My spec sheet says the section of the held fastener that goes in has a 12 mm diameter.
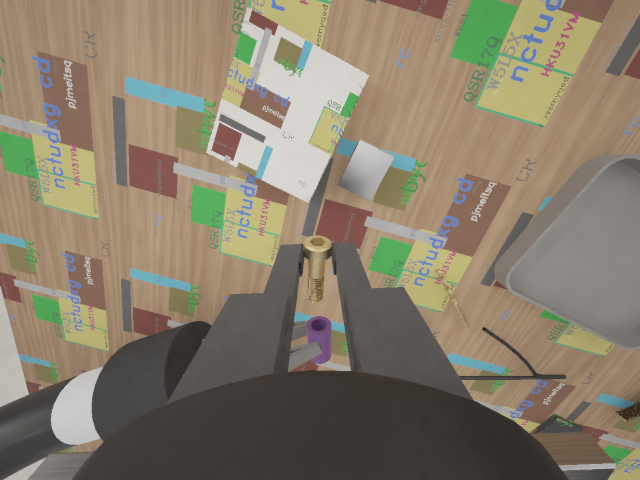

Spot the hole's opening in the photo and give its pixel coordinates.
(319, 324)
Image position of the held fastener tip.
(315, 297)
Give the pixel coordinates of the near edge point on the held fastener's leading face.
(315, 303)
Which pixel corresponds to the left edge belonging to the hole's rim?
(310, 325)
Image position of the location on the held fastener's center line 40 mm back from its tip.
(317, 253)
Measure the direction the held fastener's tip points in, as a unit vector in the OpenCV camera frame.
[-0.04, 0.85, 0.52]
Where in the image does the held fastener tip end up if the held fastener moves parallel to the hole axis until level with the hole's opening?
(315, 321)
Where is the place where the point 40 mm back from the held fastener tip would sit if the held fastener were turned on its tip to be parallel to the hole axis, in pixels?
(313, 249)
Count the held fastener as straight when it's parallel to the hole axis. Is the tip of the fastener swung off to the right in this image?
No.
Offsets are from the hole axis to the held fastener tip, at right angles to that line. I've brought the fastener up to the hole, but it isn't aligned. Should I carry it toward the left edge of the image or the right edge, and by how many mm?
The right edge, 2.4 mm
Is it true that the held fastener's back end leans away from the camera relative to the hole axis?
No
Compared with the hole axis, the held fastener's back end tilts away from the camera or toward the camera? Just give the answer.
Toward
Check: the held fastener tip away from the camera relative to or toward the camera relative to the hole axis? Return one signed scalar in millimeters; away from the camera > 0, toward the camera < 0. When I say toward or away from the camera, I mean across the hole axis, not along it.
3.6
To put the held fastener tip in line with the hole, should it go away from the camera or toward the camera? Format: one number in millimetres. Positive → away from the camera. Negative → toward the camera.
-3.6
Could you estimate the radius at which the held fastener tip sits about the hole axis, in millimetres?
4.3 mm
